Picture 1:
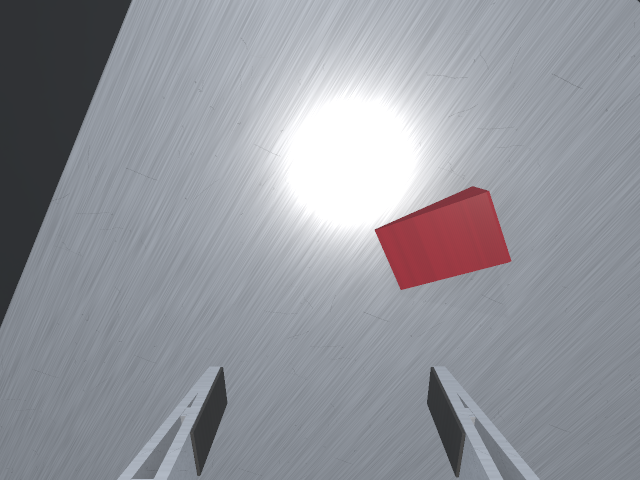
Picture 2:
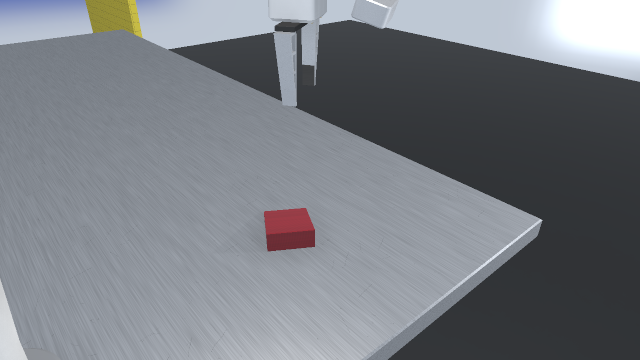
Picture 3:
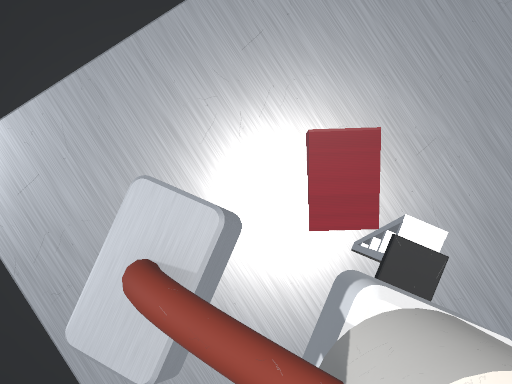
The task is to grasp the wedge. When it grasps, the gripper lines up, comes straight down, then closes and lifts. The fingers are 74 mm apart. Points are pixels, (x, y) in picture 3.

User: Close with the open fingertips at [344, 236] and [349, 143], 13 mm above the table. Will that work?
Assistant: No
